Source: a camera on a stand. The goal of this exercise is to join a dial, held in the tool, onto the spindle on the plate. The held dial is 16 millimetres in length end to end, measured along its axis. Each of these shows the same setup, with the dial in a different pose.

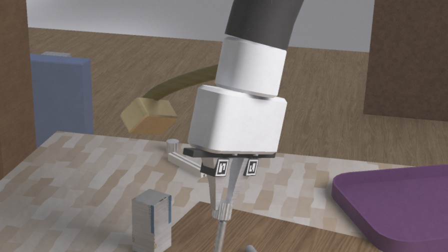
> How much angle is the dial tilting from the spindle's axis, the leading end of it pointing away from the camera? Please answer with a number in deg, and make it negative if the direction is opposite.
0.0
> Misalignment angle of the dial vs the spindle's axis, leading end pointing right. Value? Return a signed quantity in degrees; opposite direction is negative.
0.0
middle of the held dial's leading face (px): [221, 217]
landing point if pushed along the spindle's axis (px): [220, 219]
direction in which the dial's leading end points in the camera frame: [-0.17, 0.98, 0.14]

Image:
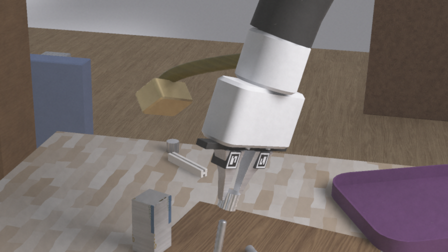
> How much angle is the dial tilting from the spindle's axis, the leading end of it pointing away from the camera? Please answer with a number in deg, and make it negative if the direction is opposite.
1.0
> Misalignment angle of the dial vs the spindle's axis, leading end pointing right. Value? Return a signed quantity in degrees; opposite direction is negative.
-7.9
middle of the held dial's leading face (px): [226, 207]
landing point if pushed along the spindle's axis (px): [224, 220]
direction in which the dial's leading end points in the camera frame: [-0.30, 0.94, 0.16]

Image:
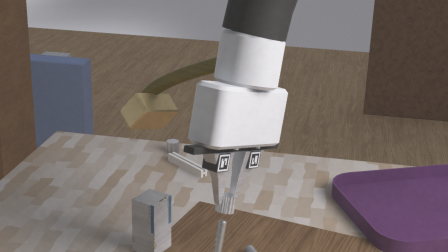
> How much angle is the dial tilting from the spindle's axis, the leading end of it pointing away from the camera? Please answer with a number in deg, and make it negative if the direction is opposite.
0.0
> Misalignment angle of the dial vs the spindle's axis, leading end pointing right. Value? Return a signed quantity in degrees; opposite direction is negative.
0.0
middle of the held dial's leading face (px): [224, 211]
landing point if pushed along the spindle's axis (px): [223, 220]
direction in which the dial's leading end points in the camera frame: [-0.17, 0.98, 0.14]

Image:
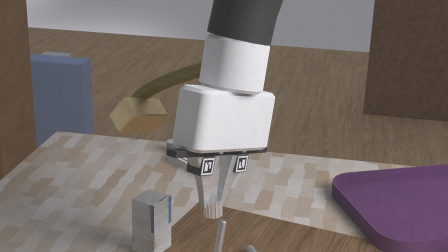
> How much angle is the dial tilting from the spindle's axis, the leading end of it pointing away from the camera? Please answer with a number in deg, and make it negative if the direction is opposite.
11.7
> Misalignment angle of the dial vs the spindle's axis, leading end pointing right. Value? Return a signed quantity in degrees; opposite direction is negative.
10.5
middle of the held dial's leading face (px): [213, 214]
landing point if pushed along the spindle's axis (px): [212, 217]
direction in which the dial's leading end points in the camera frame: [0.03, 0.94, 0.33]

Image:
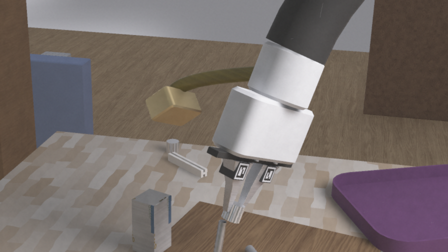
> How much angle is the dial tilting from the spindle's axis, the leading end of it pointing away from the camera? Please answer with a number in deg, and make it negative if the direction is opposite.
-2.0
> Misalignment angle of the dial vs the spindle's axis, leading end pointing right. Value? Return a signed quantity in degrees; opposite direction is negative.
-11.5
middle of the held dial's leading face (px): [230, 219]
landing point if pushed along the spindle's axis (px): [229, 222]
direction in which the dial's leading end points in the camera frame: [-0.36, 0.93, 0.11]

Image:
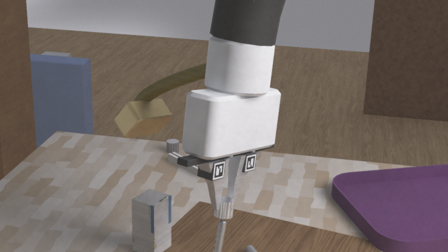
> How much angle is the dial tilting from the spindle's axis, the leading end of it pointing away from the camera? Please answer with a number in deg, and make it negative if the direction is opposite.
4.0
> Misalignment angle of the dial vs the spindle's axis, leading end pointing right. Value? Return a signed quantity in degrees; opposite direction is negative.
3.0
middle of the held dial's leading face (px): [223, 215]
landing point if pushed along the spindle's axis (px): [222, 219]
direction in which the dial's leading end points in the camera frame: [-0.11, 0.97, 0.21]
